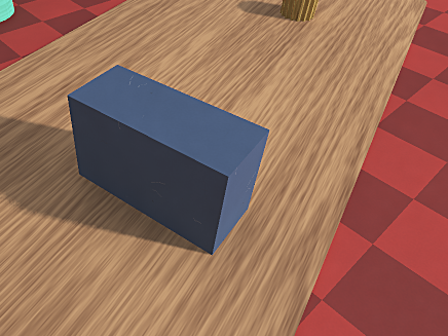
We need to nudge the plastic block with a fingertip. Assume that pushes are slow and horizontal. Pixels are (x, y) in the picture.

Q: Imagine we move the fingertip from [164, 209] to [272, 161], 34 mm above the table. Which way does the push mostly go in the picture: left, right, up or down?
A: right

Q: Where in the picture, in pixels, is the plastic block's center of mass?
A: [162, 154]

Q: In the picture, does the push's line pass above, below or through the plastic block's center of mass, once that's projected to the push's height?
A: Below it

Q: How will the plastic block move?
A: It slides, and turns counterclockwise by about 40° (seen from above).
